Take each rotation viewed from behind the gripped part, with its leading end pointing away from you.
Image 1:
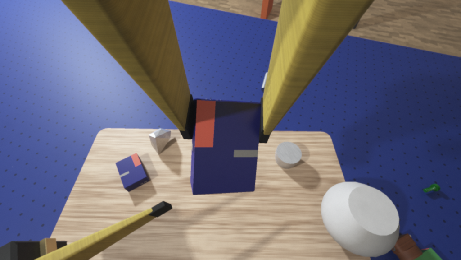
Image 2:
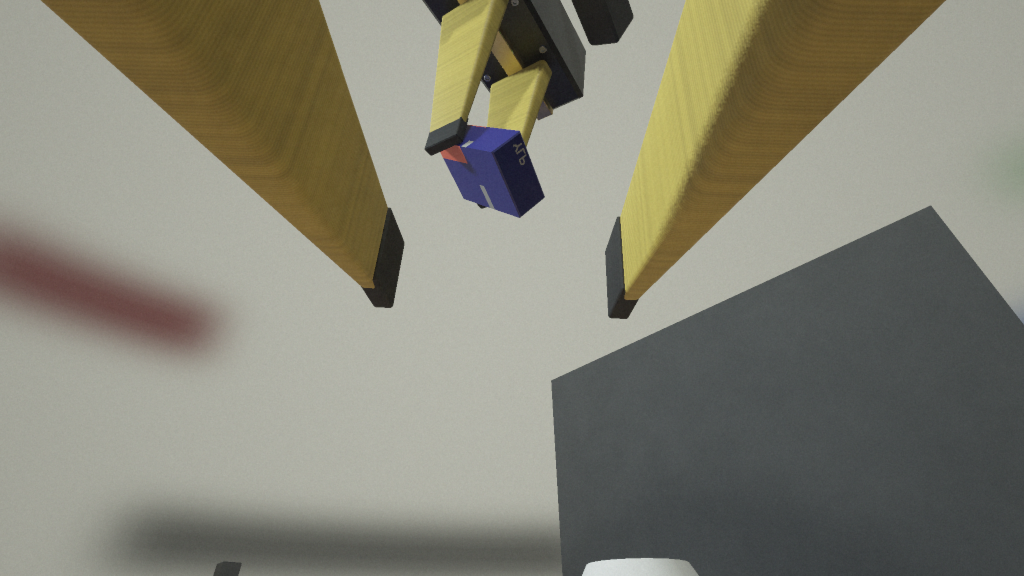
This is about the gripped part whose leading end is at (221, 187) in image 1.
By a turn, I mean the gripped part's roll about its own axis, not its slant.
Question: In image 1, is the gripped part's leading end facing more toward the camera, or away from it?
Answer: Away

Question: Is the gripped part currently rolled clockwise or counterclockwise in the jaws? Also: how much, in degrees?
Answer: Counterclockwise, 17°

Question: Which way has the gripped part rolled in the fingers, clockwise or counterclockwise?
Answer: Counterclockwise
